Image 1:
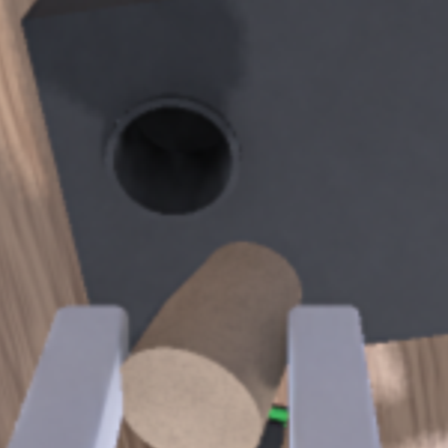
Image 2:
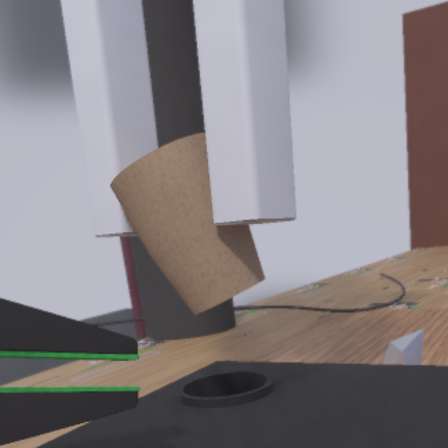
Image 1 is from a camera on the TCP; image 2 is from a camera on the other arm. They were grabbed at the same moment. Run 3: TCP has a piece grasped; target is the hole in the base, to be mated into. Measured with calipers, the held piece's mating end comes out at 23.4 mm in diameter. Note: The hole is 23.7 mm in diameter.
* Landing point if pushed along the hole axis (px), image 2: (243, 403)
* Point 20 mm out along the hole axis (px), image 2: (216, 311)
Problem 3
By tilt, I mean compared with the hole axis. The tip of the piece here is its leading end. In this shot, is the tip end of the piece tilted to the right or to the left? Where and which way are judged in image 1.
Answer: It's tilted to the right.
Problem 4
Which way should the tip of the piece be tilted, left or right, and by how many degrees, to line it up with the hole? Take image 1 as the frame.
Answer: Left, 17 degrees
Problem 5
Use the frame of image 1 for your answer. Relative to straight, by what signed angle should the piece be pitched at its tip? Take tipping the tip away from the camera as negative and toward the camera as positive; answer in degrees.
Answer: -12°
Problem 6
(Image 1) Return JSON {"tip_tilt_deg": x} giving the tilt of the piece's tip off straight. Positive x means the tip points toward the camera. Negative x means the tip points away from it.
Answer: {"tip_tilt_deg": 12}
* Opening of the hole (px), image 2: (225, 383)
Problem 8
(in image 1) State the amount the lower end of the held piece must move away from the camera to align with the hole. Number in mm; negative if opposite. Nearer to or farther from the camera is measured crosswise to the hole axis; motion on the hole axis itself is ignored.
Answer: -11
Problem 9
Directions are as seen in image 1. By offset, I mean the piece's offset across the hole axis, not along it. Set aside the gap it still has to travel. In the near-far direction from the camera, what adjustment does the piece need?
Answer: Move it nearer the camera.
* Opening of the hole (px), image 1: (173, 161)
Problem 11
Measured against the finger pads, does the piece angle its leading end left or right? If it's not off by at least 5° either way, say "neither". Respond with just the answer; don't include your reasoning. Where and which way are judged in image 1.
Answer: Right
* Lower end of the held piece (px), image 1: (253, 283)
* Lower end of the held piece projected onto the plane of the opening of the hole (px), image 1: (255, 219)
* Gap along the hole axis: 26 mm
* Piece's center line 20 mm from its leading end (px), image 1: (214, 357)
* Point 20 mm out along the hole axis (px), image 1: (163, 205)
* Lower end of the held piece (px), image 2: (229, 296)
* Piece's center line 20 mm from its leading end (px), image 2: (188, 215)
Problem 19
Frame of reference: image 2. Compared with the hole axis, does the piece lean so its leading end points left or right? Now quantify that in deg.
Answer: 20° right
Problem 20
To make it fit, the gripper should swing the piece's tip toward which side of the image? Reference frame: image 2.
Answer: Left
